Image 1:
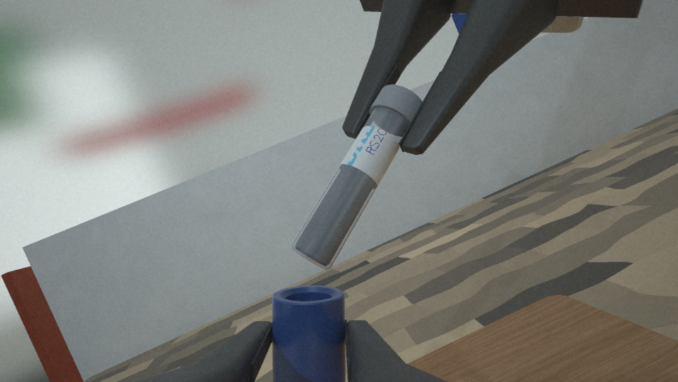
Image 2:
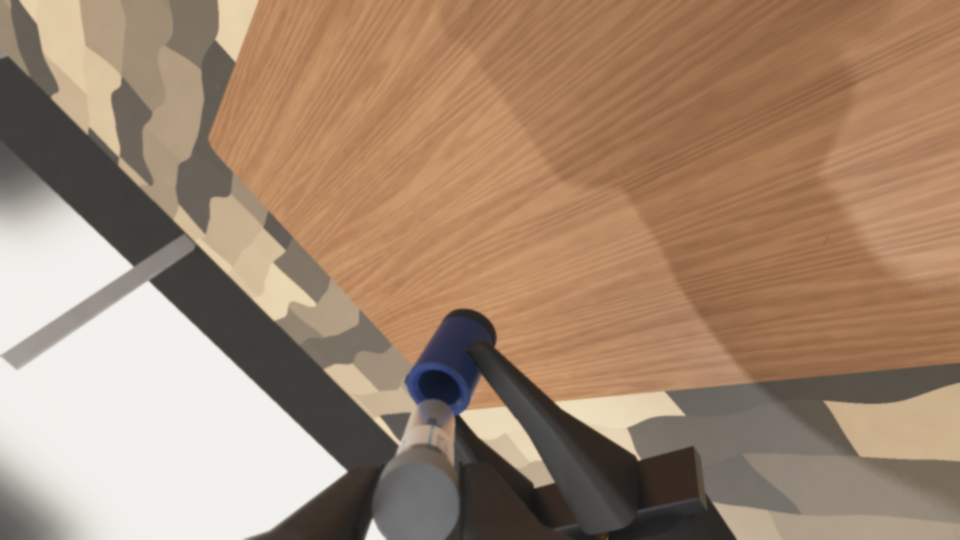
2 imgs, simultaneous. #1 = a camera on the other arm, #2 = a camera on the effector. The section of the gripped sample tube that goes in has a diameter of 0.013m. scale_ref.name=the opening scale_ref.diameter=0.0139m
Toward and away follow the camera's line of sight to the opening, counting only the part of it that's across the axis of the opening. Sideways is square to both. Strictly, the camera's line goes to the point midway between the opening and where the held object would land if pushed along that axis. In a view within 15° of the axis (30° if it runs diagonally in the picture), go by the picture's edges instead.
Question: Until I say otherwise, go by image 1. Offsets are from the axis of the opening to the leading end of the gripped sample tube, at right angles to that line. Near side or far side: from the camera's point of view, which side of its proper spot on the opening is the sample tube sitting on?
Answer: Near side
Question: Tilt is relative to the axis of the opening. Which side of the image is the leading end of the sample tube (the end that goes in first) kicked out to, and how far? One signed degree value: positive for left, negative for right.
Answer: 32°
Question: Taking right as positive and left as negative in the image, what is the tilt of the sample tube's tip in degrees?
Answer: -32°
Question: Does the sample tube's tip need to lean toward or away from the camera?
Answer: It needs to lean away from the camera.
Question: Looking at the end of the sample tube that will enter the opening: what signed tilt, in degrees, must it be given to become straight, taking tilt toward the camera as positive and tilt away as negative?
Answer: -13°
